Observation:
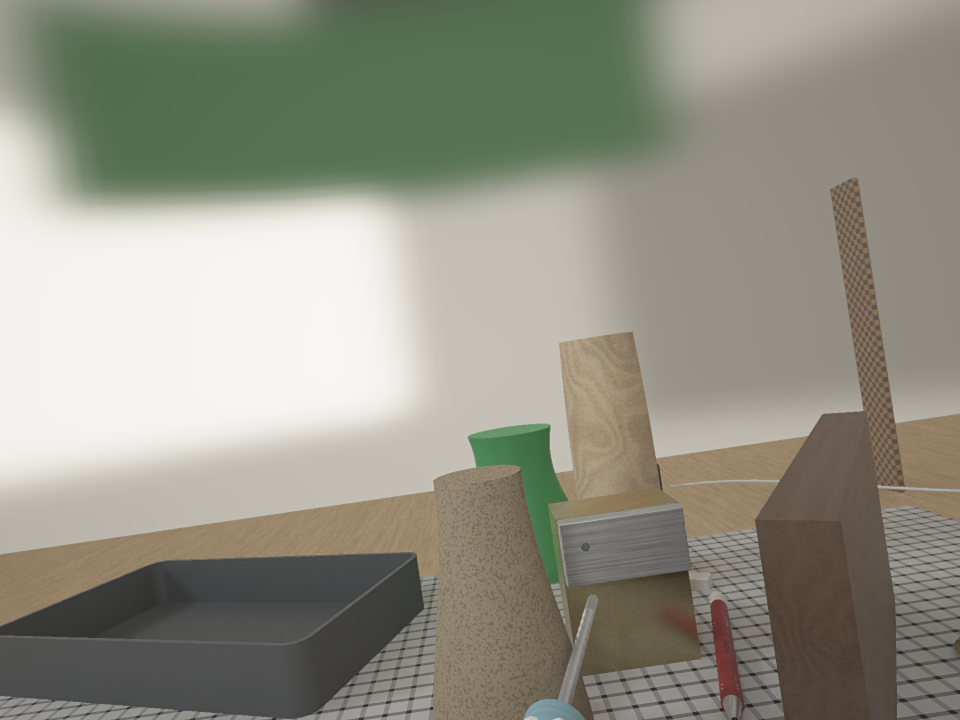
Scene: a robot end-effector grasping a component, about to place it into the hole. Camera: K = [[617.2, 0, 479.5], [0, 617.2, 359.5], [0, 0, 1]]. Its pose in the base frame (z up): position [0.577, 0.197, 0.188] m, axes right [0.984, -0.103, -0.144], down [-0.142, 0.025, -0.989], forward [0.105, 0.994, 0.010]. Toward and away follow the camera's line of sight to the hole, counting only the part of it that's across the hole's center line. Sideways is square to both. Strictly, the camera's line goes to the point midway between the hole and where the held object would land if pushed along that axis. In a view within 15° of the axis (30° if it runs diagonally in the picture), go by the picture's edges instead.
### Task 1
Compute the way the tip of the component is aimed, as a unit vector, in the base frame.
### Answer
[0.43, 0.90, 0.11]
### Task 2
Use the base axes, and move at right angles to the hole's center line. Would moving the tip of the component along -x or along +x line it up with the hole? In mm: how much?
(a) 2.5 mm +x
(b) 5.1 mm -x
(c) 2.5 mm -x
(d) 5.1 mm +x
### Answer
d
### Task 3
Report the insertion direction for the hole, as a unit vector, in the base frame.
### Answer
[0.10, 0.99, 0.00]
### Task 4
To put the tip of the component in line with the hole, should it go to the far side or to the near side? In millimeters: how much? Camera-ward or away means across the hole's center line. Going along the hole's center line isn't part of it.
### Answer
3.7 mm to the near side
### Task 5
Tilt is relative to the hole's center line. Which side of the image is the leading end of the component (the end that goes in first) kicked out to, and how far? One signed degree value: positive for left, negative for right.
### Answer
-20°
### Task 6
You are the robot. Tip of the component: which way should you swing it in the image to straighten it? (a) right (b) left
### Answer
b
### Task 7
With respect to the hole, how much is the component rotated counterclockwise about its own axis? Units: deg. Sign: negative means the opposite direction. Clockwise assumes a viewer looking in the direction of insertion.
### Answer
-7
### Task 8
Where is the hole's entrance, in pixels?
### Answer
(585, 547)
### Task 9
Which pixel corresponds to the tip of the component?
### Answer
(593, 598)
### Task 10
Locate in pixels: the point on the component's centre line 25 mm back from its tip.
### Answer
(582, 637)
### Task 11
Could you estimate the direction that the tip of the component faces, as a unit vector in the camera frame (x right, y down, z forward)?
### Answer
[0.31, -0.15, 0.94]
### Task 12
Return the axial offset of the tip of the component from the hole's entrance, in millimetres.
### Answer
41.2
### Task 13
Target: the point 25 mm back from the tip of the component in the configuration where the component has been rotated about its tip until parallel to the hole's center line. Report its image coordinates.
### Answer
(607, 627)
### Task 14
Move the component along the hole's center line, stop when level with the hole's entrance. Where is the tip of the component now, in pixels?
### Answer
(575, 562)
